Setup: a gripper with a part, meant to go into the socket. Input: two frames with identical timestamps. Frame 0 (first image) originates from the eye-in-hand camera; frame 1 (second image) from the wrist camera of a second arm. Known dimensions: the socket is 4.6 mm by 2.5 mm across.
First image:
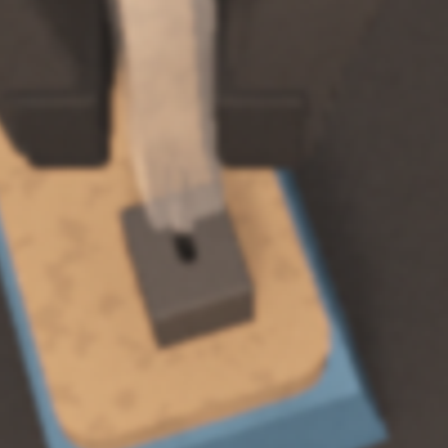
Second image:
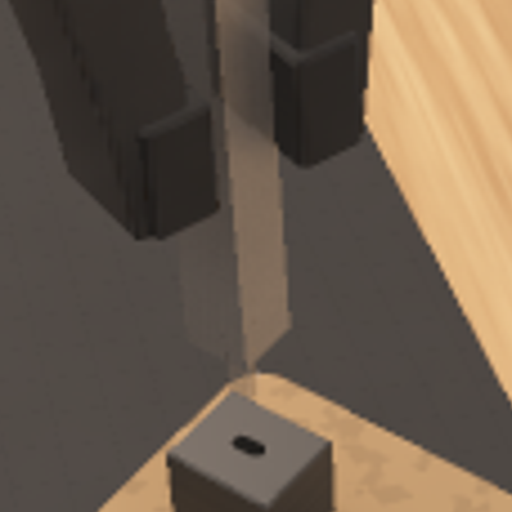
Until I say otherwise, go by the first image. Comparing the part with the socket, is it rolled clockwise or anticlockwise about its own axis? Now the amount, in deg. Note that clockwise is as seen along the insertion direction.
Unclear from this view: somewhere between 27 deg clockwise and 7 deg anticlockwise. I'd look again from closer, or from another side.
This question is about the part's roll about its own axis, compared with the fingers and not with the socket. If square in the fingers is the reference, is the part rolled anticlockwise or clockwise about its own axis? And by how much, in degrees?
Unclear from this view: probably between 1 deg anticlockwise and 36 deg anticlockwise. A closer look or another angle would help.
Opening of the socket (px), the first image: x=185, y=247
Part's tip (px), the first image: x=181, y=218
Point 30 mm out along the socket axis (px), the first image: x=173, y=146
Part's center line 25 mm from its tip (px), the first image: x=171, y=128
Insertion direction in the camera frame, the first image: [0.00, 0.45, 0.89]
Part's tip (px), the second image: x=243, y=388
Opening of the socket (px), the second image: x=248, y=446
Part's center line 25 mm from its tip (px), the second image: x=229, y=236
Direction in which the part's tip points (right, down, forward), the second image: [0.10, 0.79, 0.61]
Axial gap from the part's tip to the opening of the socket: 1.00 cm
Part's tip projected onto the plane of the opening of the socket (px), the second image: x=248, y=445
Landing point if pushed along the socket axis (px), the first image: x=185, y=248
